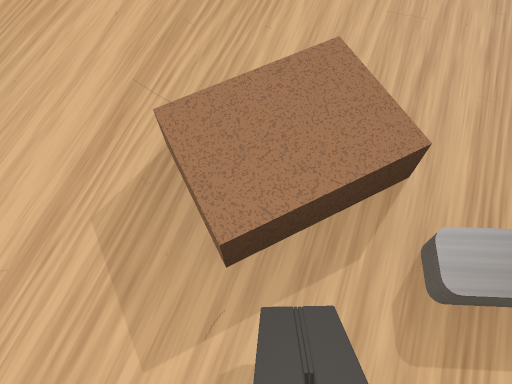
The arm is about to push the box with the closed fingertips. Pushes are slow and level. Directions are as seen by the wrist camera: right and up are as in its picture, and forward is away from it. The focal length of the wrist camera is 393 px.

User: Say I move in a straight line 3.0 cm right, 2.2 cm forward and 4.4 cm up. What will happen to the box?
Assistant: It slides, and turns counterclockwise by about 15° (seen from above).
